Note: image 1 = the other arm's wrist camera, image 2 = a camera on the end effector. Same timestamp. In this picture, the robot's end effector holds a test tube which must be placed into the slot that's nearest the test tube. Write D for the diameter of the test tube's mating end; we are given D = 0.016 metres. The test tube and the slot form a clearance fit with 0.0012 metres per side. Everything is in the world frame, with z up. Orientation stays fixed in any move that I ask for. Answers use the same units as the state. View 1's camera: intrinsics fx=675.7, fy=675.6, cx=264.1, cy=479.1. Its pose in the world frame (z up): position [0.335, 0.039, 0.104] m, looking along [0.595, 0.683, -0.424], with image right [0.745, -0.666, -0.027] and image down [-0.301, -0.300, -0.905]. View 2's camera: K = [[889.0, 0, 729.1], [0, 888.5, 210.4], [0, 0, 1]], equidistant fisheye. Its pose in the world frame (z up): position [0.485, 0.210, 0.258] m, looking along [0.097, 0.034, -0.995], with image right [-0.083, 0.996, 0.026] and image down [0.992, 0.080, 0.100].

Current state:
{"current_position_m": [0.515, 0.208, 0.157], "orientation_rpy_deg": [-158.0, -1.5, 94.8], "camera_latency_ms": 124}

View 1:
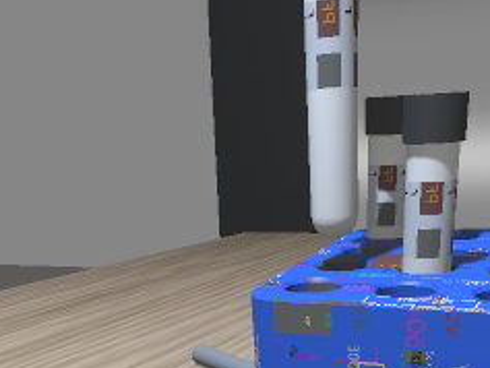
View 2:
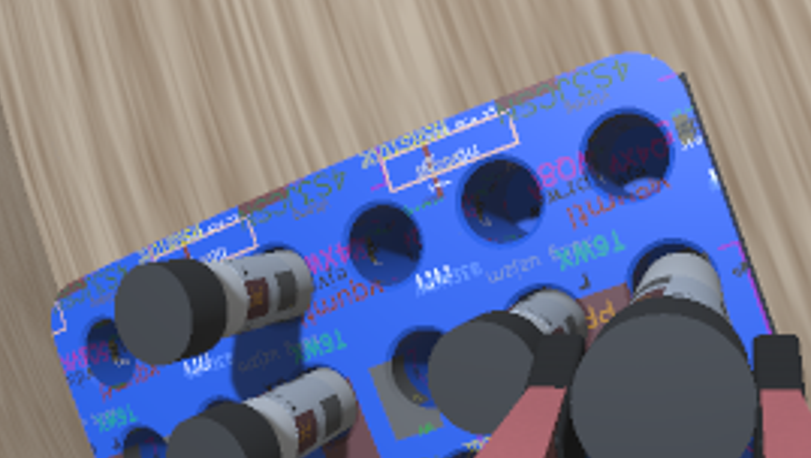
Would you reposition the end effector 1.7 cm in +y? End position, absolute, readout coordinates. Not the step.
[0.515, 0.225, 0.157]
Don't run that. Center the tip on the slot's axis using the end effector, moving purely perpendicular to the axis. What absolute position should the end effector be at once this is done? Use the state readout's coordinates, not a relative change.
[0.516, 0.206, 0.157]
